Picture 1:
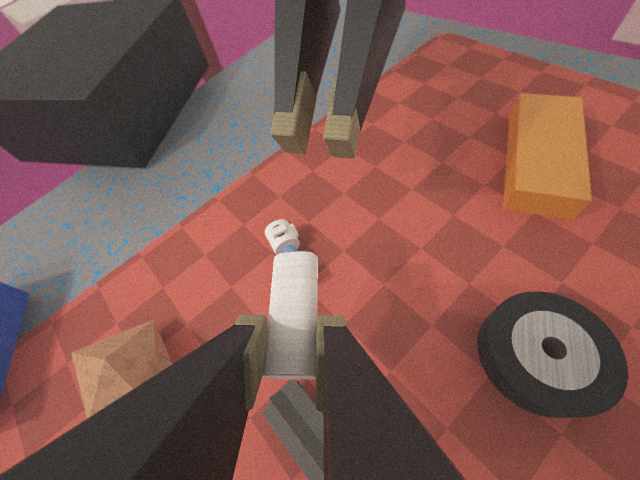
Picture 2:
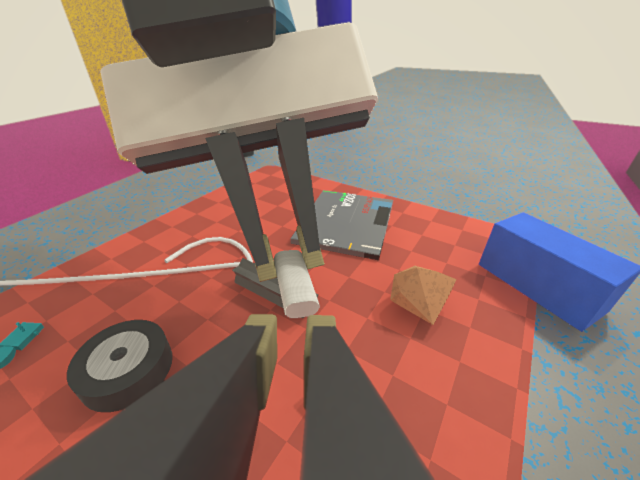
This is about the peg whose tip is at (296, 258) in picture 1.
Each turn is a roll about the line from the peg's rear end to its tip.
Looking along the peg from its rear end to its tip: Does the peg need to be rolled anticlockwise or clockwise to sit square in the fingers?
Clockwise
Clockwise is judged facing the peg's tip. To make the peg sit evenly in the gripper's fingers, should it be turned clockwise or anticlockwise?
Anticlockwise
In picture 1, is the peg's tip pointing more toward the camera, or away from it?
Away
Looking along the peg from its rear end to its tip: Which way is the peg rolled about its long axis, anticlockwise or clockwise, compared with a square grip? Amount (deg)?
Anticlockwise, 12°
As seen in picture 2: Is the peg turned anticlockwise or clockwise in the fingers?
Clockwise
